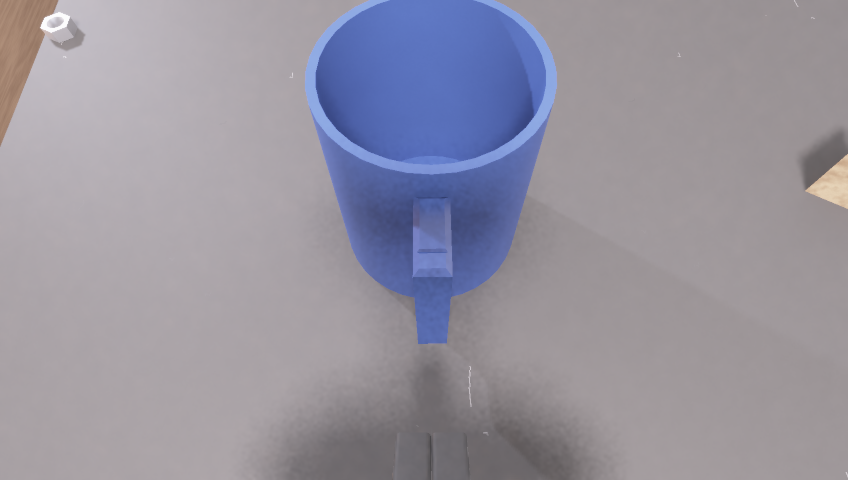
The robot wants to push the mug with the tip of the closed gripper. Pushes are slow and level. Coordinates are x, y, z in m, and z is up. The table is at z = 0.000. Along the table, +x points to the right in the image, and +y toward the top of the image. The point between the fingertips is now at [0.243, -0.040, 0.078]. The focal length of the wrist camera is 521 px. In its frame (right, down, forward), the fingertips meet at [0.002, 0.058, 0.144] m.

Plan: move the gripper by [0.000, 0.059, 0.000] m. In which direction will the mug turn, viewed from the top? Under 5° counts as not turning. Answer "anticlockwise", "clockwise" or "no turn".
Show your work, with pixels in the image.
The push goes from [431, 450] to [430, 259].
In the image, it goes mostly up.
The center of mass is at [430, 183]. Projected to the push's height, it's at [430, 132].
The push's line passes through the center of mass.
Pushing up, through the center of mass, slides it with almost no turn.
Answer: no turn
